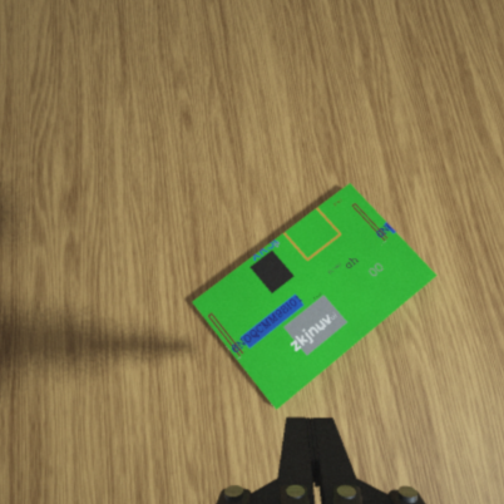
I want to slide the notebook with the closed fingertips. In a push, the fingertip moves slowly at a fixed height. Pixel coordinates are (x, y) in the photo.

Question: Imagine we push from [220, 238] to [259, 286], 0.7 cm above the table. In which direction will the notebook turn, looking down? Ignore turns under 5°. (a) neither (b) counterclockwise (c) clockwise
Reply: b

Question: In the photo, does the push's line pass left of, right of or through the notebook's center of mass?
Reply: Left of it

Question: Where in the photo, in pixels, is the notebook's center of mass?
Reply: [315, 291]

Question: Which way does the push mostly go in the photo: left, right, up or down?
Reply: down
